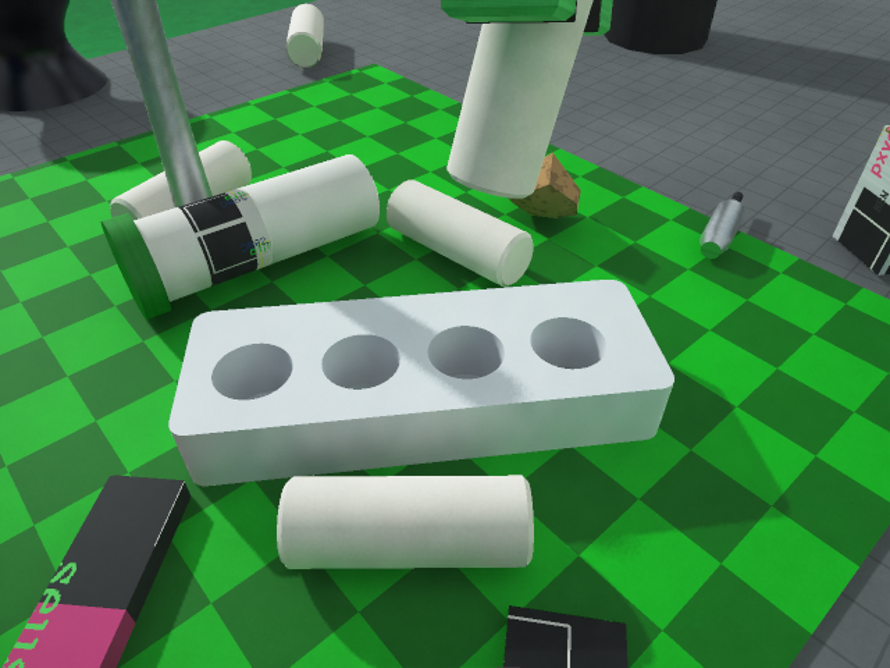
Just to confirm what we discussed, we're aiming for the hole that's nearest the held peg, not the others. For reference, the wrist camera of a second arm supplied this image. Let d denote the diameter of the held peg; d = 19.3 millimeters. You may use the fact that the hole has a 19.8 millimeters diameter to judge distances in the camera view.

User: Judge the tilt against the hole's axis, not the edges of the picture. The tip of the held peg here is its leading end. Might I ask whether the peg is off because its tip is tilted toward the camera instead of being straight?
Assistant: Yes

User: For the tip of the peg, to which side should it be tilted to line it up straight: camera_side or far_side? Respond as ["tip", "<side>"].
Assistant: ["tip", "far_side"]

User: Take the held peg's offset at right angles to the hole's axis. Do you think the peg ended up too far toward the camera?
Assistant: No

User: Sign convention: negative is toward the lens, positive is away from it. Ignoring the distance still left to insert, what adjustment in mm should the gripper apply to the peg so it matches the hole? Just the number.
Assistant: -5

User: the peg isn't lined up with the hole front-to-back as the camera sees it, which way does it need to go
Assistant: forward, toward the camera

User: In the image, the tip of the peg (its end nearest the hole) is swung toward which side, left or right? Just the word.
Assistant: left

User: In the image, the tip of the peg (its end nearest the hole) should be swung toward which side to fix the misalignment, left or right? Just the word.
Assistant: right

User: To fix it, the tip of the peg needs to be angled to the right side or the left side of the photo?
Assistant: It needs to be angled to the right side.

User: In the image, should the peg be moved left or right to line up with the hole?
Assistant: Left

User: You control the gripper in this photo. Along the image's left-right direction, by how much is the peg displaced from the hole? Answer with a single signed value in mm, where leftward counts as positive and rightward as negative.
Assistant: -4 mm
